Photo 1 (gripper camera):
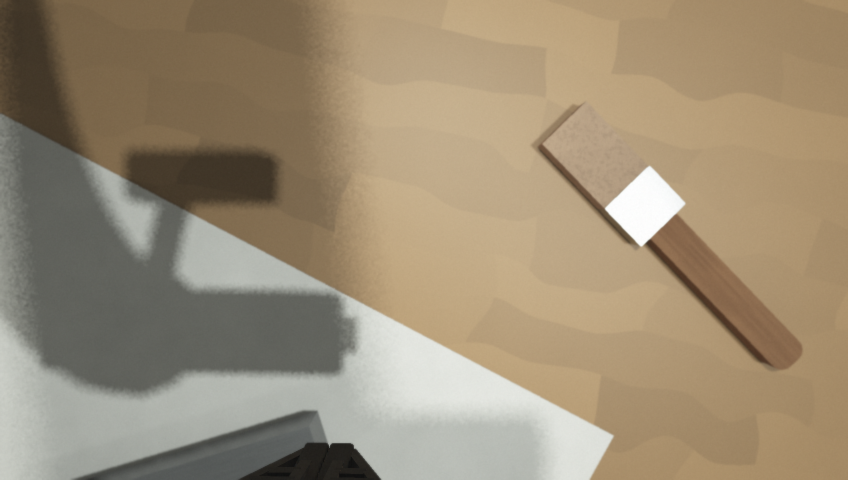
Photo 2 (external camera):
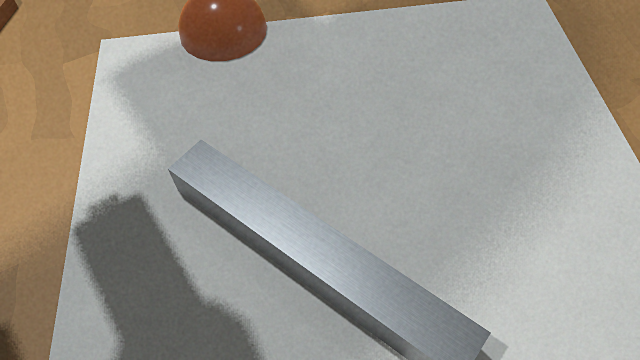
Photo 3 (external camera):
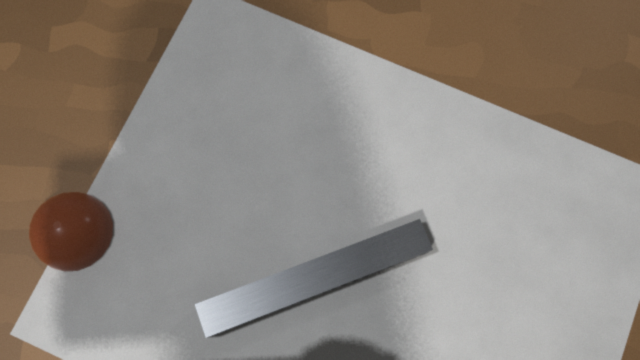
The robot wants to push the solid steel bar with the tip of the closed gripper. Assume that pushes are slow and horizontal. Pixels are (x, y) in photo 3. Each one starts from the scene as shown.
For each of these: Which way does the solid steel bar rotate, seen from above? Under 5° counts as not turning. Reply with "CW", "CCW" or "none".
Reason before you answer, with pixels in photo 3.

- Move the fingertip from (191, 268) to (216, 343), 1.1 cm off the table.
Center of mass: (315, 277)
Looking along the push, its line passes 8.9 cm right of the center of mass.
Pushing on the right turns it counterclockwise.
Answer: CCW

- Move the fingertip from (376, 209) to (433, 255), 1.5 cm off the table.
Center of mass: (315, 277)
Looking along the push, its line passes 7.3 cm left of the center of mass.
Pushing on the left turns it clockwise.
Answer: CW
